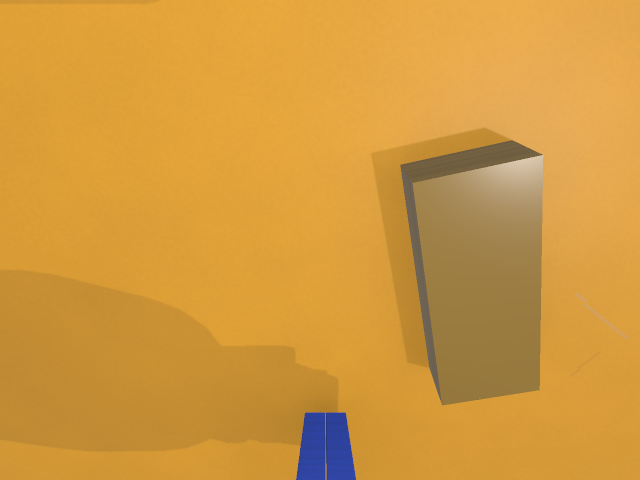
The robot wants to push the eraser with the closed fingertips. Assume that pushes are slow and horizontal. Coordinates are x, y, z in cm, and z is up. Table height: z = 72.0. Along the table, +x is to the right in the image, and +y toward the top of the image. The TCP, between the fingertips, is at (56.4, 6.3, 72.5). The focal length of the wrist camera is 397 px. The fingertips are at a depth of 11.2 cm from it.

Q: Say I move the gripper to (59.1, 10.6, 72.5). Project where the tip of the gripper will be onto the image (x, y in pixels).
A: (444, 314)

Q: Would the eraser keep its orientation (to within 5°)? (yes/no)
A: no
